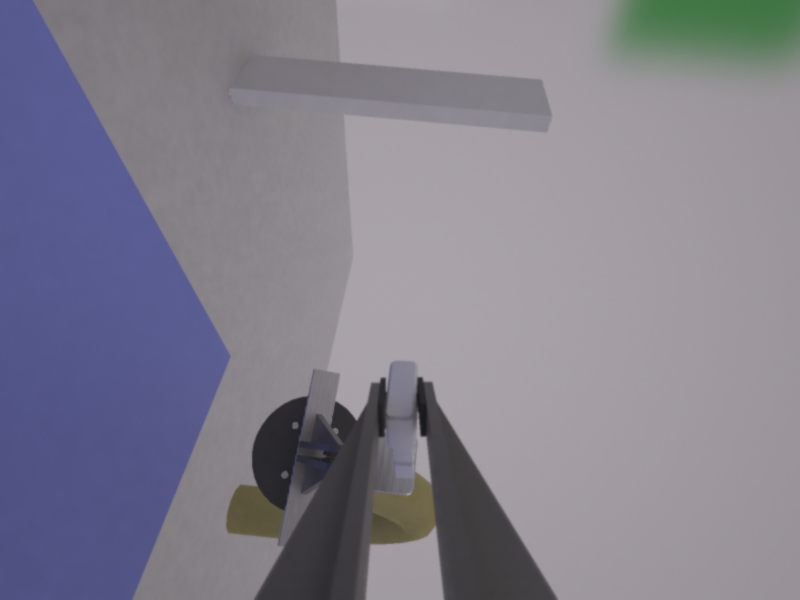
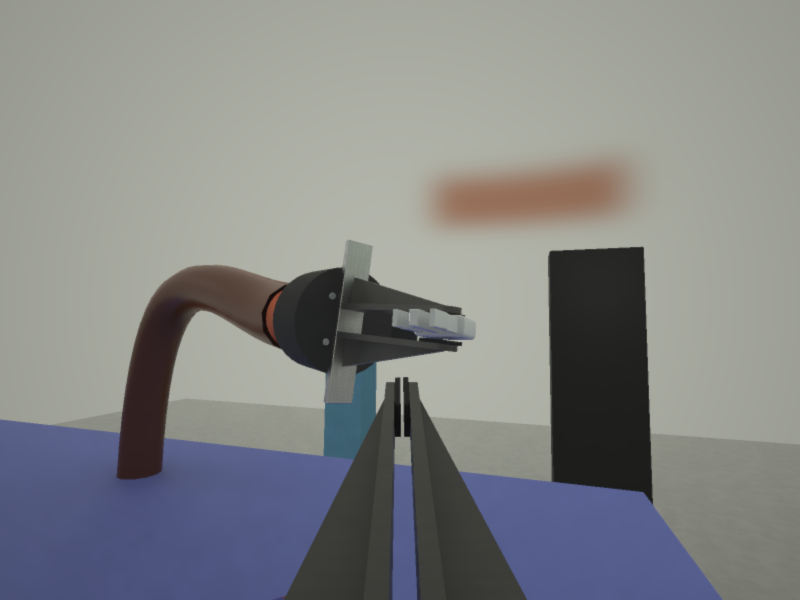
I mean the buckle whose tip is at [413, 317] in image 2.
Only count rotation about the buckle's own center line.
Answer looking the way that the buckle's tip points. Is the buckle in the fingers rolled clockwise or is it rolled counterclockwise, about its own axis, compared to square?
clockwise
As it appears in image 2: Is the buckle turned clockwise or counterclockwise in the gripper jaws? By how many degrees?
5 degrees counterclockwise
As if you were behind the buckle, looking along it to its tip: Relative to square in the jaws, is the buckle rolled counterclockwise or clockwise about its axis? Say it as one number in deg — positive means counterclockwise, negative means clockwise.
-5
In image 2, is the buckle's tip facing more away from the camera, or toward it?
toward
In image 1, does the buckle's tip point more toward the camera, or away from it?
away
